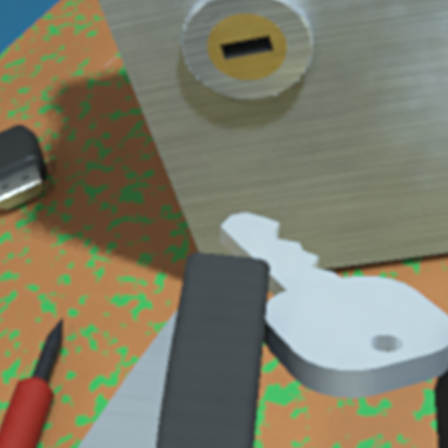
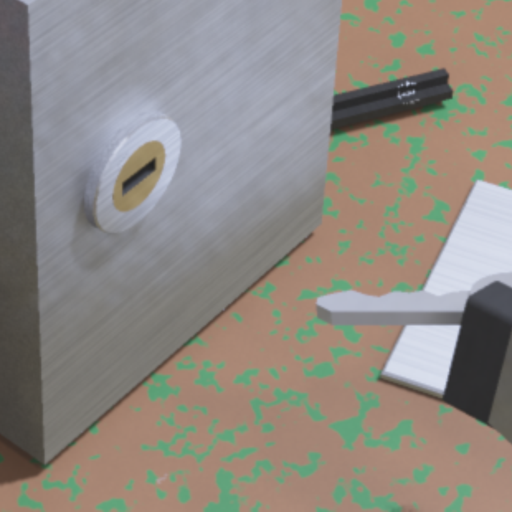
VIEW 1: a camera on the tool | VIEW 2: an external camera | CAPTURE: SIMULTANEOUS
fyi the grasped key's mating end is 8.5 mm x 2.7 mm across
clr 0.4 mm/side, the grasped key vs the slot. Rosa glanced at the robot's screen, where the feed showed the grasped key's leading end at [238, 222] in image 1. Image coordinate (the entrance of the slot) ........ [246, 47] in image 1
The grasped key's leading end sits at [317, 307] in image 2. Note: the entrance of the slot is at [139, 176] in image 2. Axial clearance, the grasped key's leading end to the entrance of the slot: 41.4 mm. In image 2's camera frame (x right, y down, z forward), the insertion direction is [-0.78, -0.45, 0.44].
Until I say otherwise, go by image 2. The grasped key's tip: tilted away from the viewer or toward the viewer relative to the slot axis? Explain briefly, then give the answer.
If it were straight, the grasped key would be seen about 68° from end-on
It's seen about 81° from end-on
Its rear end leans 81 - 68 = 13° away from the viewer, so its tip points toward the viewer
Answer: toward

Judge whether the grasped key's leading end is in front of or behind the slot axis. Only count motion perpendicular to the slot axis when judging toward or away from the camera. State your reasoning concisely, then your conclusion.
Image 2: tip at [317, 307], slot at [139, 176]
Image 1: tip at [238, 222], slot at [246, 47]
Let g be the gap along the axis, d the offset away from image 2's camera, and s the offset downward in image 2
s ≈ 3.5 mm
In image 2 it looks 38.3 mm out along the axis: 0.88 g + 0.47 d = 38.3
In image 1 it looks 1.5 mm across the axis (right is positive): 0.85 d - 0.53 s = 1.5
Solving: g = 41.4 mm, d = 3.9 mm
Answer: behind

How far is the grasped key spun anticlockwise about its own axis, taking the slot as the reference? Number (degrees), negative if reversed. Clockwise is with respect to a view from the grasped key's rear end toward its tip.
-18

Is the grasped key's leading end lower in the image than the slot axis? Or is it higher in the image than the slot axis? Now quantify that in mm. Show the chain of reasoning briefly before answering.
Tip at [317, 307], slot at [139, 176]
Gap along the axis ≈ 41.4 mm
Pushed straight in, it lands at [138, 198]
Its miss has a component of 19.3 px toward the bottom of the picture
Scale that way ≈ 5.52 px/mm
Offset = 19.3 / 5.52 = 3.5 mm
Answer: lower, 3.5 mm
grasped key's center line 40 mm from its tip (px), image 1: [371, 344]
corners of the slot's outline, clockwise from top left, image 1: [219, 44], [269, 34], [274, 50], [224, 59]
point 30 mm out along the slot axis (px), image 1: [236, 149]
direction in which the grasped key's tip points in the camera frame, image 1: [-0.41, -0.44, 0.80]
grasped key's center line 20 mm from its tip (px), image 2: [432, 307]
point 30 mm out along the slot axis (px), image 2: [268, 254]
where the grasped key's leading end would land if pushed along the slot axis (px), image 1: [252, 71]
